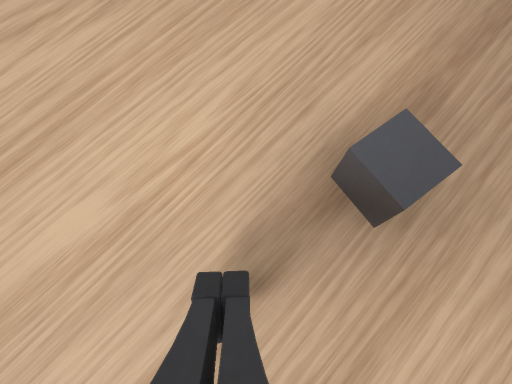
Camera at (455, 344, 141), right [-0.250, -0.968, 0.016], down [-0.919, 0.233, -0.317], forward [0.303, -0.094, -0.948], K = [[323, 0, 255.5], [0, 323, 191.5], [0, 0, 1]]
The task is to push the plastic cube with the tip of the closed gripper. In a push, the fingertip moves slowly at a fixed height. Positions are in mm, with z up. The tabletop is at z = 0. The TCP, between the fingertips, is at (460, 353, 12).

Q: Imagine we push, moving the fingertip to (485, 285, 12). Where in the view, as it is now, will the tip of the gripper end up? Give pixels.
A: (367, 192)

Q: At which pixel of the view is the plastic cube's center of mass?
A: (389, 171)

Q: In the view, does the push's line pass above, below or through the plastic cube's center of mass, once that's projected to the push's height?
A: Through it

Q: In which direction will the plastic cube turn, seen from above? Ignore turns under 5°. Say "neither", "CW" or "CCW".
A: neither

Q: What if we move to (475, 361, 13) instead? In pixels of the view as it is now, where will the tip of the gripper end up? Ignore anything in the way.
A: (196, 260)

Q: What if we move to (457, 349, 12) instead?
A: (236, 297)
